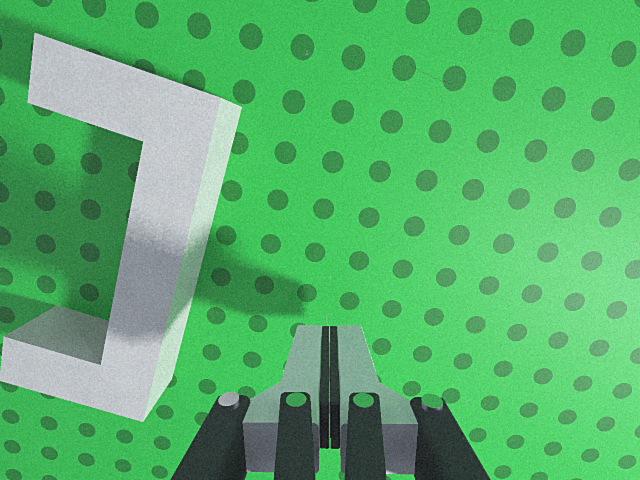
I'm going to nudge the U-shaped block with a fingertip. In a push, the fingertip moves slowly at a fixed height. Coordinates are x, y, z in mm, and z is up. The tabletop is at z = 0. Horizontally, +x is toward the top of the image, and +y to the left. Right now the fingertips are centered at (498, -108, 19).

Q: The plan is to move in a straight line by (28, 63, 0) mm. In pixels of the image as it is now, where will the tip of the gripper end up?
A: (135, 263)

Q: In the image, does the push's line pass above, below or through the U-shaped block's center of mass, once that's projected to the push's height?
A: Through it

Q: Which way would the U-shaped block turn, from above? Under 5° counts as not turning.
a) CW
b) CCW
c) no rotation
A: c

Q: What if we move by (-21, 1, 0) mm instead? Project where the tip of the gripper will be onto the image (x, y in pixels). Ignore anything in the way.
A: (325, 396)

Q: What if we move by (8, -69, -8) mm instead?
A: (526, 312)
